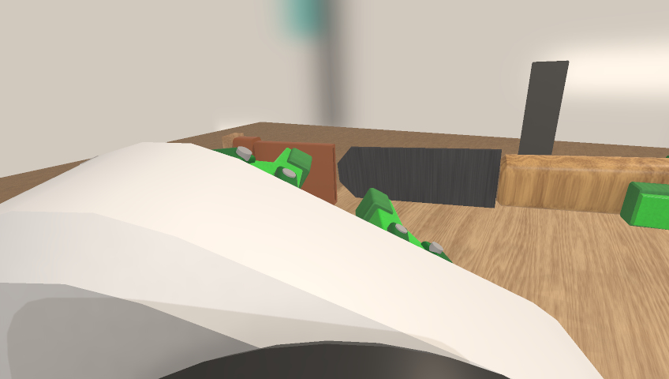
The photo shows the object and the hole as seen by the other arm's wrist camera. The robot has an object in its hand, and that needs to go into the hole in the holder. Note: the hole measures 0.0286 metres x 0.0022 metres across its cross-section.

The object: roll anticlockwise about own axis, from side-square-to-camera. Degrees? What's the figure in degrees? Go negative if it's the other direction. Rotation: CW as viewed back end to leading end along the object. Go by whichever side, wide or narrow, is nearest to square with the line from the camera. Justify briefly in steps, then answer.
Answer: Across its leading end, its midline runs from (337, 163) to (339, 181)
Square to the camera, that would run from (339, 162) to (338, 182)
So it's rolled about 28° anticlockwise
=> +28

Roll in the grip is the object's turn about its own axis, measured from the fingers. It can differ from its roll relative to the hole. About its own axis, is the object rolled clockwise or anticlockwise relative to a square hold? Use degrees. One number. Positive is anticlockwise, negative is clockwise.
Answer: +10

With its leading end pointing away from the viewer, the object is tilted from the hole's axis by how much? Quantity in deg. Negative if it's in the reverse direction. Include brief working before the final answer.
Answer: If it were straight, the object would be seen about 70° from end-on
It's seen about 69° from end-on
Its back end leans 70 - 69 = 1° toward the viewer, so its leading end points away from the viewer
=> +1

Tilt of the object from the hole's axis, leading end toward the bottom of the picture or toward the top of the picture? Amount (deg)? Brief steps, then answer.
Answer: Leading end at (338, 172)
50 mm back along its center line: (442, 177)
If it were straight, that would be at (441, 179)
The difference has a component of 2.5 px toward the top of the picture
At about 2.21 px/mm, that's 2.5 / 2.21 = 1.1 mm
Its back end leans asin(1.1 / 50) = 1° that way, so its leading end points toward the bottom of the picture
=> Down, 1°

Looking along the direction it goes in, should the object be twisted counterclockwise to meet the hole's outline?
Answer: No.

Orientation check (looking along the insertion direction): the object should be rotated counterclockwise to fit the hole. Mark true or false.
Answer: False
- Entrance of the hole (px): (334, 175)
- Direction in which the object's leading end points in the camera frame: [-0.93, -0.06, 0.36]
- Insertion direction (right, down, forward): [-0.94, -0.09, 0.34]
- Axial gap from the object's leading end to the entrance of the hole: 2.7 mm
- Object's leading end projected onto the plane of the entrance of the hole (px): (333, 171)
